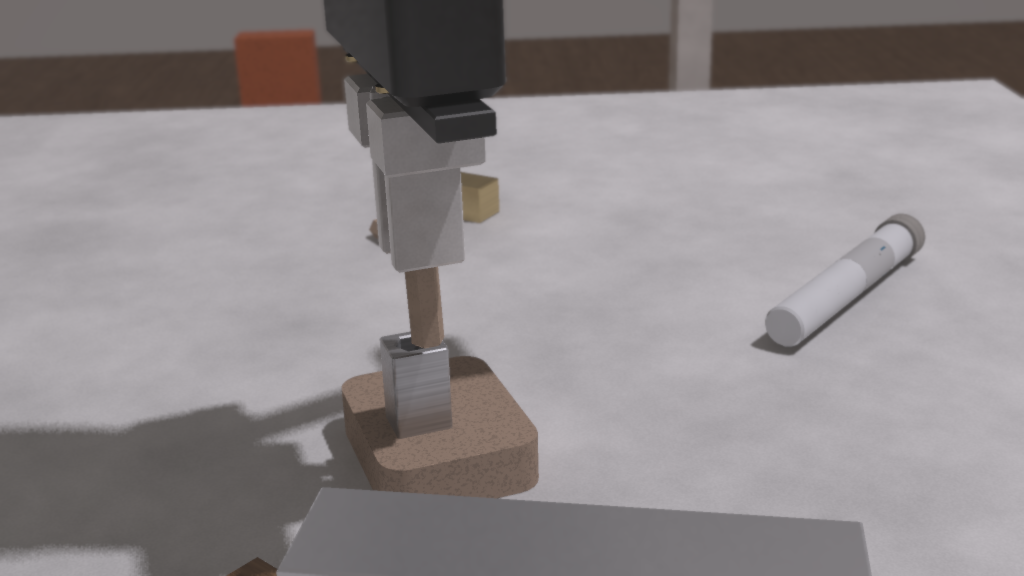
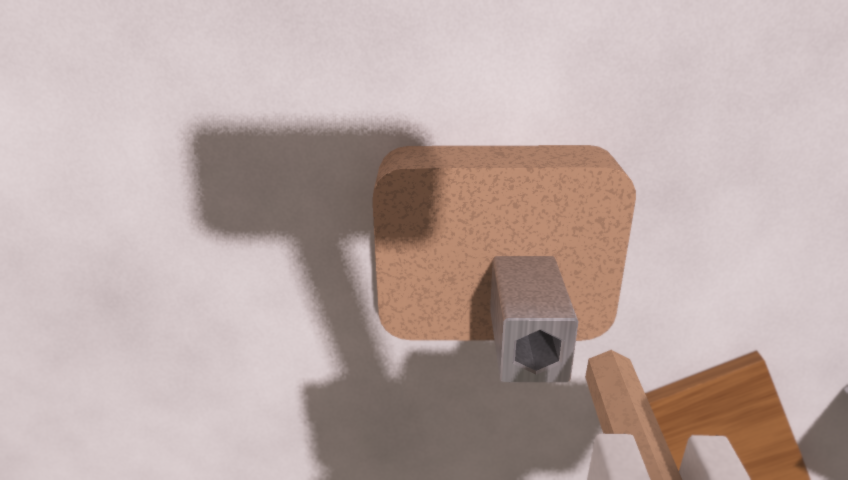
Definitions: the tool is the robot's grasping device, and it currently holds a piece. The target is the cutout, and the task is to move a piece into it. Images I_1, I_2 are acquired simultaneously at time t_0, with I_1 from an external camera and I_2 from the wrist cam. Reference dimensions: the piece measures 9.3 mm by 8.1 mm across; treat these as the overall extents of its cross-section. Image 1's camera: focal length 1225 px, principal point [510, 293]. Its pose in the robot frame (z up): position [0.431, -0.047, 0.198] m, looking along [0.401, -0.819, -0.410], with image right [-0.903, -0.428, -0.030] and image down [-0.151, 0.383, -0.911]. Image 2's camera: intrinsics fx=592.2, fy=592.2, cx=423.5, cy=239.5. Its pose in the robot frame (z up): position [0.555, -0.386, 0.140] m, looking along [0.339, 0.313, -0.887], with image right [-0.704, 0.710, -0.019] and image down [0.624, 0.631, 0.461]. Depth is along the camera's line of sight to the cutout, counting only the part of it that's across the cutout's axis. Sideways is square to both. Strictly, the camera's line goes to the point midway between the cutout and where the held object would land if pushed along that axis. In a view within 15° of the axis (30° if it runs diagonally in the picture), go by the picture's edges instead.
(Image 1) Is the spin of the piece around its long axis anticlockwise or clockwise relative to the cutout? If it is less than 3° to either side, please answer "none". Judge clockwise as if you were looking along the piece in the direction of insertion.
none
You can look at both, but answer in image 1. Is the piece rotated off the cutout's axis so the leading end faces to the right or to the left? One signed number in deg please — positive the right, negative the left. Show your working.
Leading end at [428, 342]
20 mm back along its center line: [422, 275]
If it were straight, that would be at [424, 275]
The difference has a component of 2.1 px to the left
At about 3.73 px/mm, that's 2.1 / 3.73 = 0.6 mm
Its back end leans asin(0.6 / 20) = 2° that way, so its leading end points to the right
Answer: 2
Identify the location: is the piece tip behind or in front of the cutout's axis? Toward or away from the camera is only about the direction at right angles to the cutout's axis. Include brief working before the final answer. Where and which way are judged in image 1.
Image 1: leading end at [428, 342], cutout at [413, 342]
Image 2: leading end at [606, 365], cutout at [538, 352]
Let g be the gap along the axis, d the offset away from image 1's camera, and s the offset to the right in image 1
s ≈ 4.2 mm
In image 1 it looks -0.3 mm out along the axis: 0.9 g + 0.44 d = -0.3
In image 2 it looks 12.3 mm across the axis (right is positive): -0.87 d + 0.5 s = 12.3
Solving: g = 5.4 mm, d = -11.7 mm
Answer: In front
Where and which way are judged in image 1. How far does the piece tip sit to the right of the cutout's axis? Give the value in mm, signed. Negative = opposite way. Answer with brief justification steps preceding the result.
Leading end at [428, 342], cutout at [413, 342]
Gap along the axis ≈ 5.5 mm
Pushed straight in, it lands at [429, 359]
Its miss has a component of 14.8 px to the right
Scale that way ≈ 3.56 px/mm
Offset = 14.8 / 3.56 = 4.2 mm
Answer: 4.2
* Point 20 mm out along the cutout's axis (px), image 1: [409, 278]
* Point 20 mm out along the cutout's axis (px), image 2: [555, 423]
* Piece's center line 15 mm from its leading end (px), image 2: [628, 423]
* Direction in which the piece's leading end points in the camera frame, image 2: [0.02, -0.49, 0.87]
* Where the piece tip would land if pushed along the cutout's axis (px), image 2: [599, 348]
